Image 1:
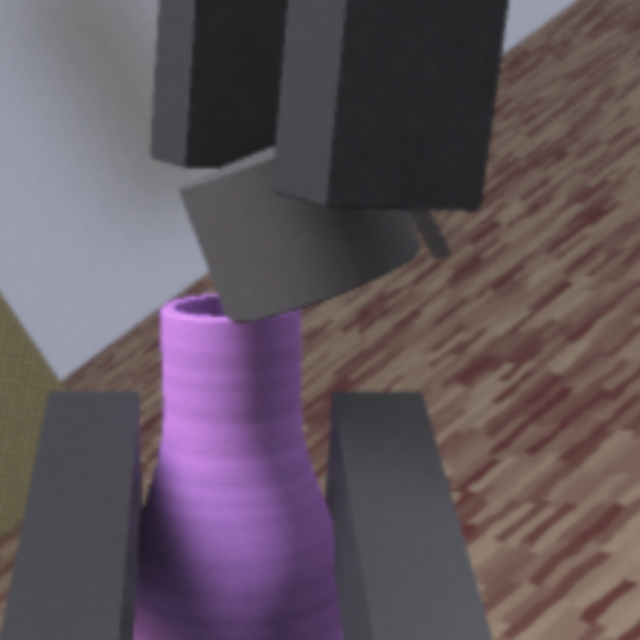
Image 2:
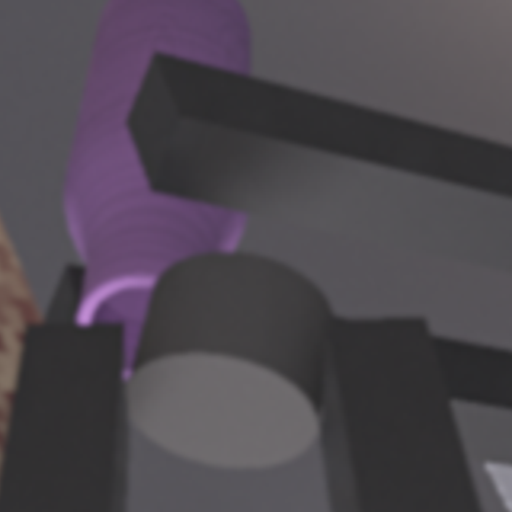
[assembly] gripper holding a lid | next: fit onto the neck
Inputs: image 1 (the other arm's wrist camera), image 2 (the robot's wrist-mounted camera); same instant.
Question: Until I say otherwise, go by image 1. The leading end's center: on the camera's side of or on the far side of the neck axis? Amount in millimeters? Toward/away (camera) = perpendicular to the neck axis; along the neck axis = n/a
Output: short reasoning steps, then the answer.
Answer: Image 1: leading end at (323, 284), neck at (230, 305)
Image 2: leading end at (242, 311), neck at (142, 330)
Let g be the gap along the axis, d the offset away from image 1's camera, and s the offset to the right in image 1
s ≈ 8.6 mm
In image 1 it looks 1.7 mm out along the axis: 0.98 g + 0.18 d - 0.01 s = 1.7
In image 2 it looks 9.6 mm across the axis (right is positive): -0.95 d + 0.32 s = 9.6
Solving: g = 3.1 mm, d = -7.2 mm
Answer: 7.2 mm to the camera's side
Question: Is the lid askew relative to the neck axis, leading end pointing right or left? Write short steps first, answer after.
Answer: Leading end at (323, 284)
10 mm back along its center line: (285, 177)
If it were straight, that would be at (323, 170)
The difference has a component of 38.1 px left
At about 11.45 px/mm, that's 38.1 / 11.45 = 3.3 mm
Its back end leans asin(3.3 / 10) = 19° that way, so its leading end points right
Answer: Right
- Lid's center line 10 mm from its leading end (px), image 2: (224, 393)
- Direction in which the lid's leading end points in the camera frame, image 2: [0.20, -0.81, 0.54]
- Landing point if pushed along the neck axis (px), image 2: (242, 293)
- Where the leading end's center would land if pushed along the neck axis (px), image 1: (323, 318)
